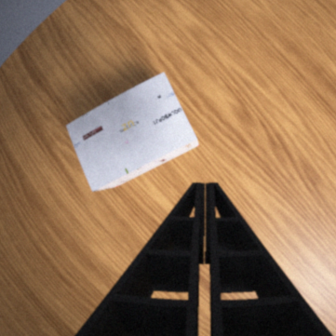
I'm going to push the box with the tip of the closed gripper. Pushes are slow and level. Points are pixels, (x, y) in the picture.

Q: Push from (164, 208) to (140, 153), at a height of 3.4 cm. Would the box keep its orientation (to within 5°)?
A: Yes
